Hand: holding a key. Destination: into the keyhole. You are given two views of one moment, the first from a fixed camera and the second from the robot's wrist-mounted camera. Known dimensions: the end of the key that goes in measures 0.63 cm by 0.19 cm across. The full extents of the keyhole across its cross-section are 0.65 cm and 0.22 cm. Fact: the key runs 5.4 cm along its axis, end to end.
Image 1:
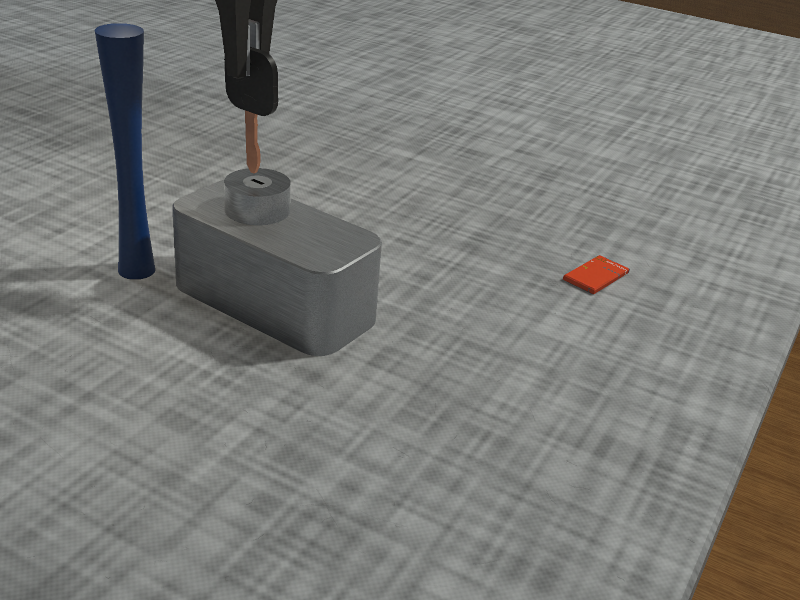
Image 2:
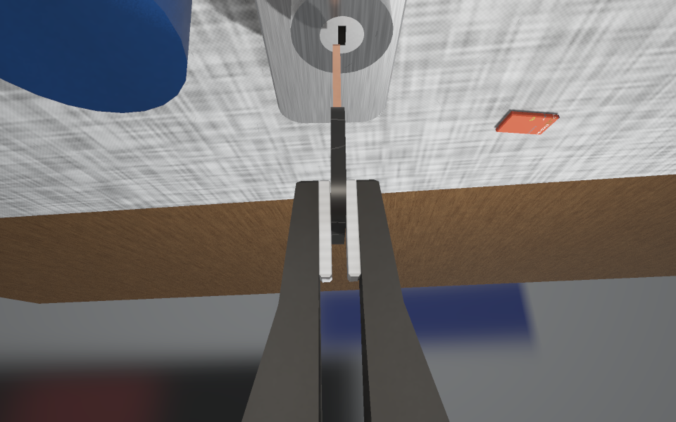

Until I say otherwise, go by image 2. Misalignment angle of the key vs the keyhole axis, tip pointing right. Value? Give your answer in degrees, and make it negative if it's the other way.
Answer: 1
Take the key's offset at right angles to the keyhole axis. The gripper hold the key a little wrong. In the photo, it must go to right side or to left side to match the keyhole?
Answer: Right side
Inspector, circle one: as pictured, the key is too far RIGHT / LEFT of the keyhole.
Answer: Left
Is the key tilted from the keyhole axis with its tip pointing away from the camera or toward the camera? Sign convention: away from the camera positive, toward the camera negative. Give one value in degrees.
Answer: 1
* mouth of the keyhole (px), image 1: (257, 181)
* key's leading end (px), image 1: (253, 172)
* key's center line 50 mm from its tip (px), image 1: (250, 57)
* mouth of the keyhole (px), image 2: (341, 35)
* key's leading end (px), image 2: (336, 47)
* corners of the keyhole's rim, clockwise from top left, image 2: (338, 25), (346, 25), (345, 45), (337, 45)
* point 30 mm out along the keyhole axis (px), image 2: (345, 125)
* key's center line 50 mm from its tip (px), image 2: (337, 217)
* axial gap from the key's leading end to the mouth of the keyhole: 4.9 mm
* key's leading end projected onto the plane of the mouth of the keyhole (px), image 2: (335, 34)
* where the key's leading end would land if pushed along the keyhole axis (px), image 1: (253, 182)
